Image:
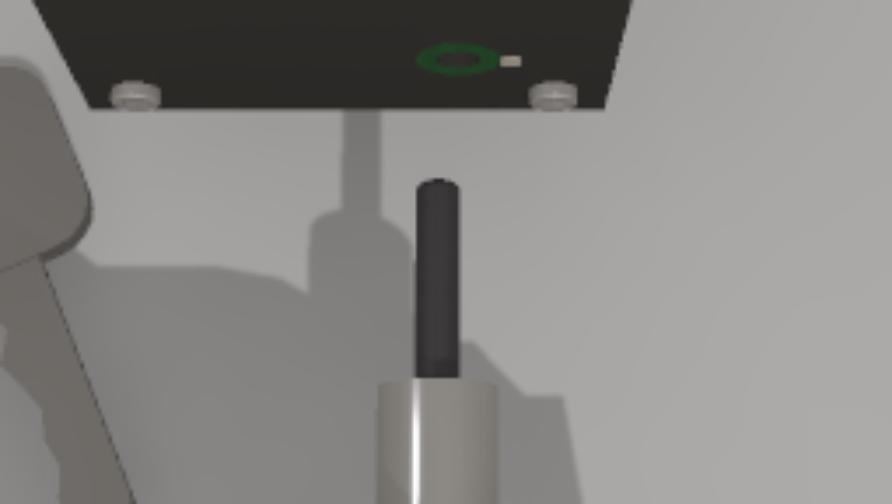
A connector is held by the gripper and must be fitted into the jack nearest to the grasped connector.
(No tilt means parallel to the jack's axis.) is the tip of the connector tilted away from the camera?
no
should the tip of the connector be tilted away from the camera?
yes
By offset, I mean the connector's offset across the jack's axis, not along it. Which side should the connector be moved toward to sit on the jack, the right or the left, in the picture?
right
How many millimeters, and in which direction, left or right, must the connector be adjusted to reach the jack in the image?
1.9 mm, right
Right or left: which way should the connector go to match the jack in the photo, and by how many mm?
Right, 1.9 mm
